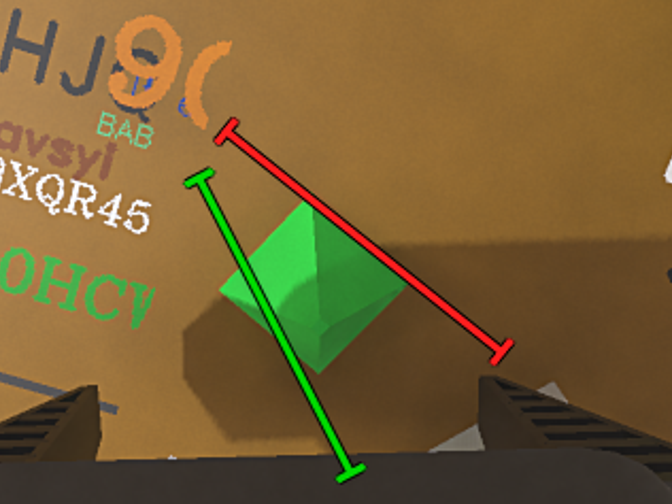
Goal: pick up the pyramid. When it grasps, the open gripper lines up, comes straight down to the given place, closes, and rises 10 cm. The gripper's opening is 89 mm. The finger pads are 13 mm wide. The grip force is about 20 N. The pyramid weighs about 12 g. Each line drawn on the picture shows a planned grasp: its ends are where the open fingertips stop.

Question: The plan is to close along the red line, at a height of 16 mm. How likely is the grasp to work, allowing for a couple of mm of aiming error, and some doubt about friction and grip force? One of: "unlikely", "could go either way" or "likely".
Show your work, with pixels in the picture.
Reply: Open fingertips: (226, 131) and (501, 352)
Way in: clear.
Between the pads: nothing. They close 6 mm to the side of it.
Answer: unlikely
